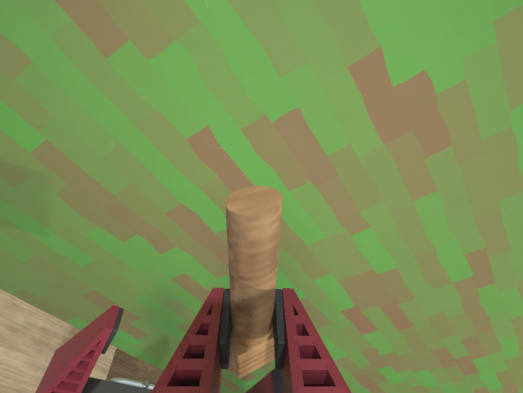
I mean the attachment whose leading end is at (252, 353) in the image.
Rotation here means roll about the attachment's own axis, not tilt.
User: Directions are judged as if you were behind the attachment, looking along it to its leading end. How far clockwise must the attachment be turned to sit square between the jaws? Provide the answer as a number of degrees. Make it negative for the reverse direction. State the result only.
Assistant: 29

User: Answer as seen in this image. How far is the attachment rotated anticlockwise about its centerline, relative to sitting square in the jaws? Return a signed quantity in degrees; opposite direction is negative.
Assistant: 29
